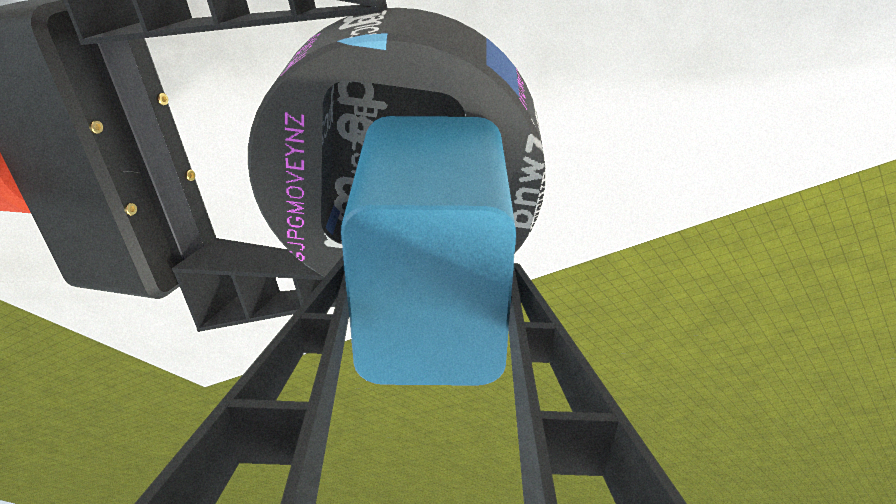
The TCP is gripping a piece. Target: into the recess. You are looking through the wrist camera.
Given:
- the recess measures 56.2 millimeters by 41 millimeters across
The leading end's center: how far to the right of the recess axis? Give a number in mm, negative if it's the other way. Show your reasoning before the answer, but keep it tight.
Leading end at (433, 199), recess at (389, 174)
Gap along the axis ≈ 2.5 mm
Pushed straight in, it lands at (434, 195)
Its miss has a component of 48.0 px to the right
Scale that way ≈ 3.29 px/mm
Offset = 48.0 / 3.29 = 14.6 mm
Final answer: 14.6
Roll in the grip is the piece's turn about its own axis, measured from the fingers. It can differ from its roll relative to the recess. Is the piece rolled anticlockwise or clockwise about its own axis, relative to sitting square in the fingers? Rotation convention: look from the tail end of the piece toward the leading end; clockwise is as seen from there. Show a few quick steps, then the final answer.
Across its leading end, its midline runs from (372, 199) to (495, 200)
Square in the fingers, that would run from (372, 197) to (495, 202)
So it's rolled about 2° anticlockwise
Final answer: anticlockwise
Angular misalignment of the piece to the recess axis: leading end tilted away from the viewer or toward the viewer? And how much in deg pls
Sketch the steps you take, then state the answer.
If it were straight, the piece would be seen about 31° from end-on
It's seen about 29° from end-on
Its tail end leans 31 - 29 = 2° toward the viewer, so its leading end points away from the viewer
Final answer: 2° away
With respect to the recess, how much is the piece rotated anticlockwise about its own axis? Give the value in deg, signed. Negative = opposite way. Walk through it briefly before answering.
Across its leading end, its midline runs from (372, 199) to (495, 200)
Matched to the recess, that would run from (372, 192) to (494, 206)
So it's rolled about 7° anticlockwise
Final answer: 7
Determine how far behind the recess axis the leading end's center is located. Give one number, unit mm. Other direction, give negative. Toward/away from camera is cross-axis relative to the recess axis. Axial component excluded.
4.3
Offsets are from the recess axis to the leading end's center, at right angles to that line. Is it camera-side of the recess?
No.
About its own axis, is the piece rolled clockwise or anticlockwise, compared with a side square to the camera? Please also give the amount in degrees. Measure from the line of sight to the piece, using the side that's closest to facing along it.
2° anticlockwise
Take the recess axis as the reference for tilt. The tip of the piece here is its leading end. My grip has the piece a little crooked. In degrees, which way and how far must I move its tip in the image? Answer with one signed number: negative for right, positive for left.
-2°
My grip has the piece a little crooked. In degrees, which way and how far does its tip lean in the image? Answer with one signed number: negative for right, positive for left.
2°
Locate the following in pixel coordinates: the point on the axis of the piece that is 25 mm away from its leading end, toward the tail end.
(431, 244)
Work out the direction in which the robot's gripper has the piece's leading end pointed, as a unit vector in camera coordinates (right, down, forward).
[0.00, -0.56, 0.83]
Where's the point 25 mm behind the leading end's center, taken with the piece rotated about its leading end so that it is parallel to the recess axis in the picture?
(428, 246)
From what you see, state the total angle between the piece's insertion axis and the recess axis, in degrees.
3
